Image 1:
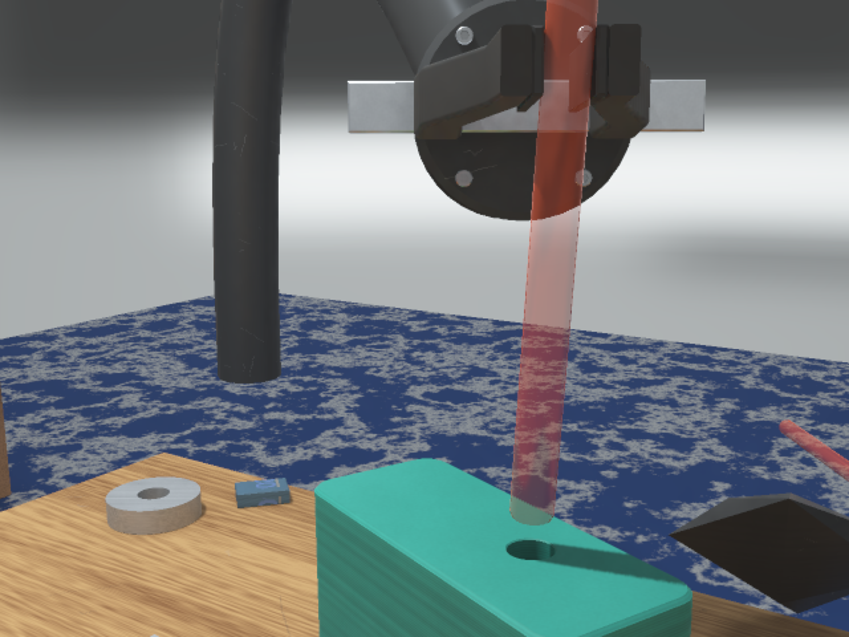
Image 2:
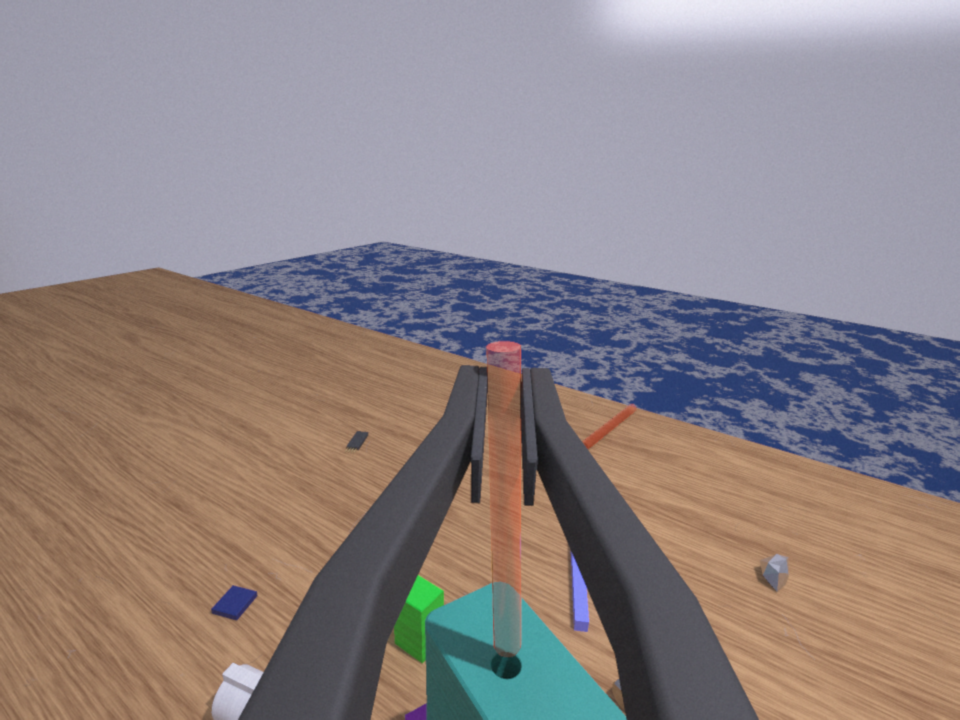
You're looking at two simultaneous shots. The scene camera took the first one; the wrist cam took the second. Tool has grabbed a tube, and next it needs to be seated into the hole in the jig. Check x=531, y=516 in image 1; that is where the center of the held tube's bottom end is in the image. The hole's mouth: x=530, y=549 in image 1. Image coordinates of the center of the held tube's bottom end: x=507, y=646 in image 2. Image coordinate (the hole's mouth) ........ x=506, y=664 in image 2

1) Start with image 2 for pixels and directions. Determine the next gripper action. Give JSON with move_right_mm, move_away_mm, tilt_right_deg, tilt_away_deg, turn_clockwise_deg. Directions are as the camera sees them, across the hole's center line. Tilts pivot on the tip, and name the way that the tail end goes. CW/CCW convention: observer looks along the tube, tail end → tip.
{"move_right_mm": 0.0, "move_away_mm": -0.7, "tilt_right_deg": 3, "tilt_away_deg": -3, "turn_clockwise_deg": 0}
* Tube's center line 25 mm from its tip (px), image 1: x=540, y=398
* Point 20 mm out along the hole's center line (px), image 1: x=532, y=454
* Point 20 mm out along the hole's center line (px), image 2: x=509, y=618
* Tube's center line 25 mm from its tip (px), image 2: x=506, y=583
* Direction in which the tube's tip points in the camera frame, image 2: [0.03, 0.94, 0.33]
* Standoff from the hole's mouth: 7 mm
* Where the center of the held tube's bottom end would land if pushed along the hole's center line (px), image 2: x=506, y=662
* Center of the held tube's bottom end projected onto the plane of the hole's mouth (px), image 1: x=530, y=550
